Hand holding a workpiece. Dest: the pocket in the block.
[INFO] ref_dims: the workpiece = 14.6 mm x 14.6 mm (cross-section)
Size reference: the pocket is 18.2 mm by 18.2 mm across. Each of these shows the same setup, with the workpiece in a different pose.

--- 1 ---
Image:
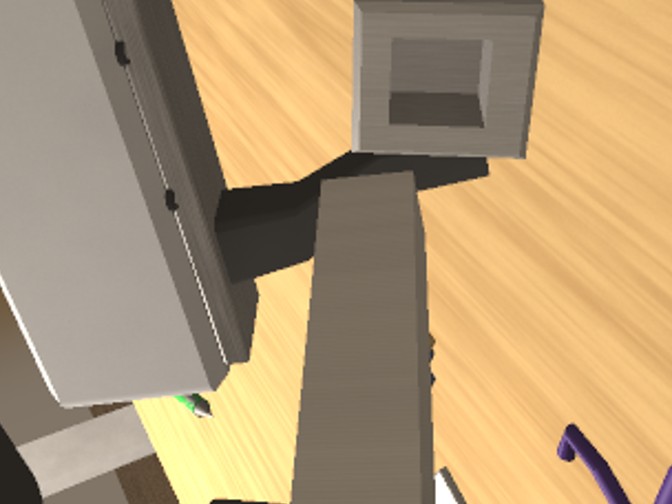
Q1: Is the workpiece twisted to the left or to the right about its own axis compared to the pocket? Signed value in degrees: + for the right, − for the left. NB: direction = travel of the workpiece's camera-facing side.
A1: -11
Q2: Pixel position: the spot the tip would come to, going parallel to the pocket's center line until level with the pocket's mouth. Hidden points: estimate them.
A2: [377, 120]
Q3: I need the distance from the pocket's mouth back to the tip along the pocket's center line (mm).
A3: 28.3 mm

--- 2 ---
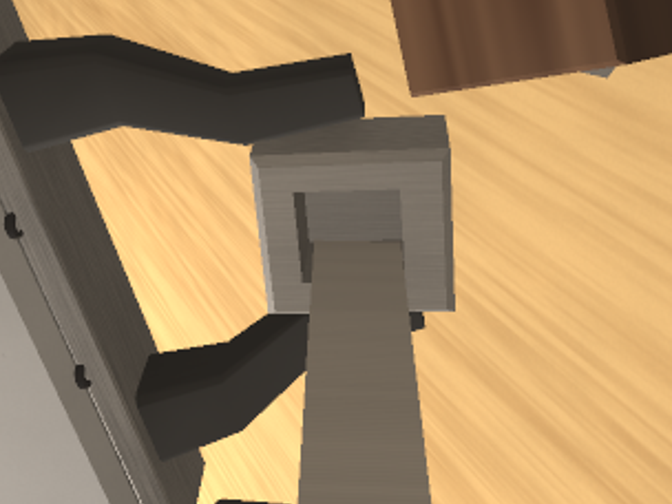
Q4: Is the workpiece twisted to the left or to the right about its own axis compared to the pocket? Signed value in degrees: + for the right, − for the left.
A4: 5
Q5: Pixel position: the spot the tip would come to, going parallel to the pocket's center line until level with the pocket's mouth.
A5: [357, 266]
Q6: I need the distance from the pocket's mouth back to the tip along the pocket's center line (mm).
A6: 3.3 mm

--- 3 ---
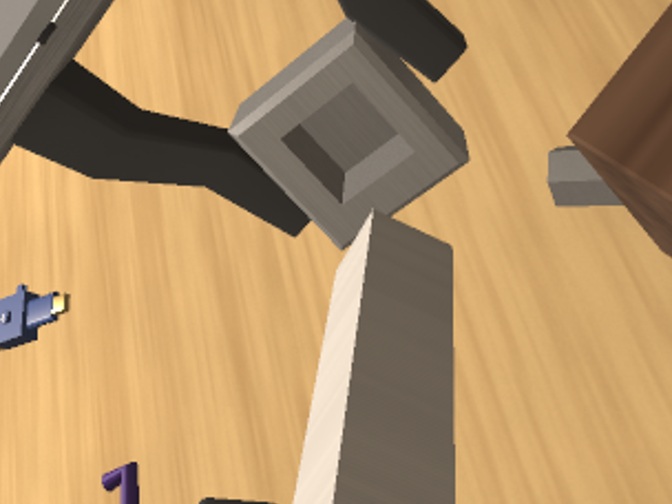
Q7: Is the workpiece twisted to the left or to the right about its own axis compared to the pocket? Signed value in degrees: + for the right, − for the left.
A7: -24
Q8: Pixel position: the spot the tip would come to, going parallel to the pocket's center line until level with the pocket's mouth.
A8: [392, 195]
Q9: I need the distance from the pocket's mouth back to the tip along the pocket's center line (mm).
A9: 22.0 mm

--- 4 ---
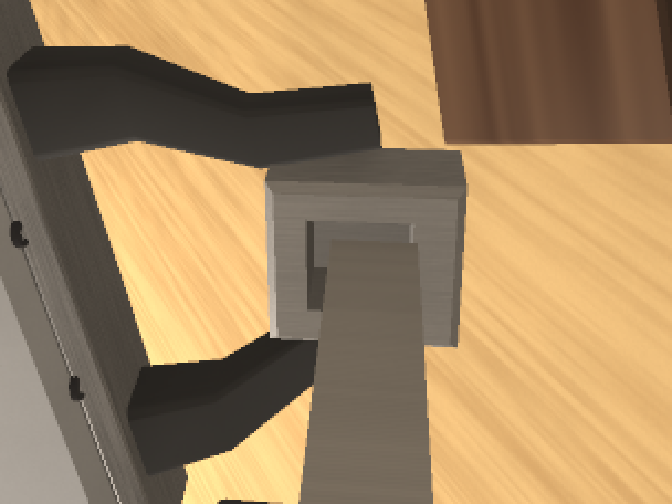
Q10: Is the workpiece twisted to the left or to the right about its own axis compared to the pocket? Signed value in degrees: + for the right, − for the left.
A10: 1
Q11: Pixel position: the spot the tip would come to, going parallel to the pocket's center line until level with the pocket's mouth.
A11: [373, 273]
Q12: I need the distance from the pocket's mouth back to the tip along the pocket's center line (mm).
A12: 0.9 mm

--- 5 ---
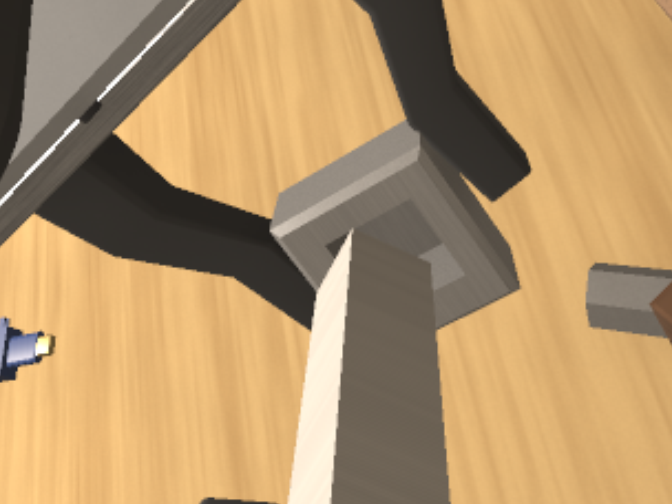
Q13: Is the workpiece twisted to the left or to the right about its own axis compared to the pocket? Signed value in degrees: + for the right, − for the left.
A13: -31
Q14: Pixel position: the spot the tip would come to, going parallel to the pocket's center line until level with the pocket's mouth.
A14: [373, 253]
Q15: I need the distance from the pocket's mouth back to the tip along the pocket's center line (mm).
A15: 7.4 mm

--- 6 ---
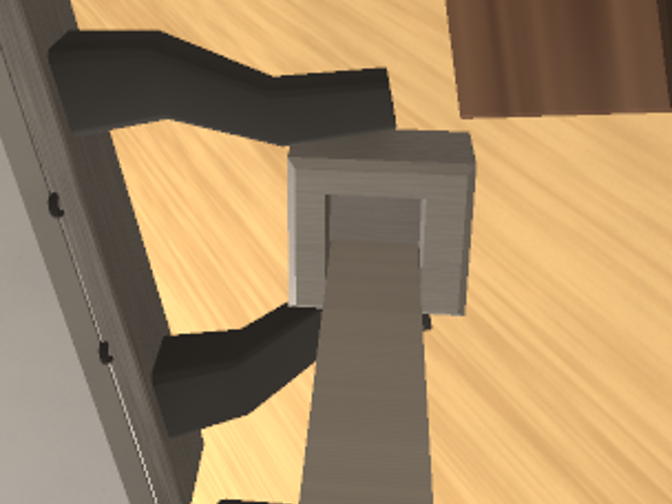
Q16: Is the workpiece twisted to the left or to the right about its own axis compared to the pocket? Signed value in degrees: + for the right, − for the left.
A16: 0
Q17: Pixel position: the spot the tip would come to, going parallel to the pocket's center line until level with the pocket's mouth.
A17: [374, 240]
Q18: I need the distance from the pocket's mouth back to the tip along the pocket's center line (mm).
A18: 12.0 mm

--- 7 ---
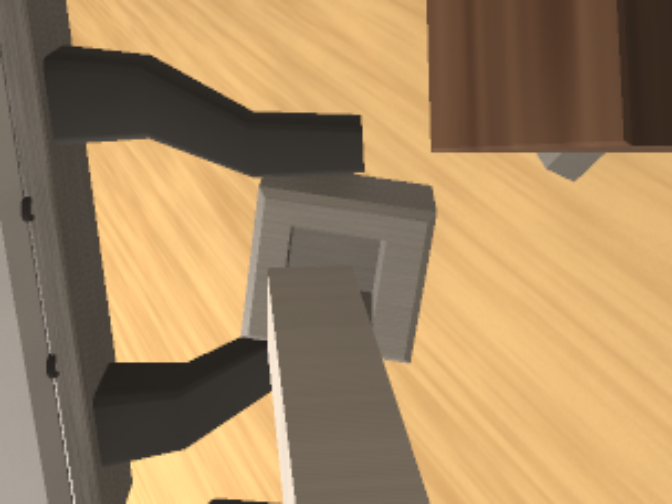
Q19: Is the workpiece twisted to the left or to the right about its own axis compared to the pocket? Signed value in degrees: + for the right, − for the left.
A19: -7
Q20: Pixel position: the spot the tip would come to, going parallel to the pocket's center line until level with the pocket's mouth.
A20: [314, 264]
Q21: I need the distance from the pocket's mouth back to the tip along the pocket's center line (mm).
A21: 15.2 mm

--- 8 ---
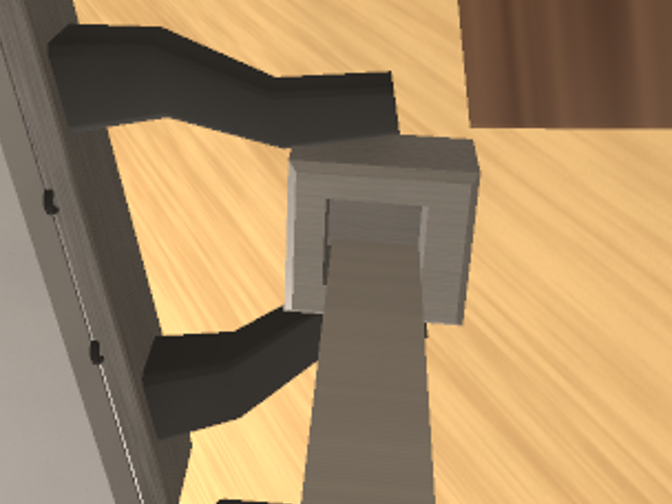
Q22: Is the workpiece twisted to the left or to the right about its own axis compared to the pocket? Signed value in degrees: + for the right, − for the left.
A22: 0
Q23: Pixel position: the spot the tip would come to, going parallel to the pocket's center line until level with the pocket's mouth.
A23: [373, 247]
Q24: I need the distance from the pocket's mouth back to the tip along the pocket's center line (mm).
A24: 9.5 mm
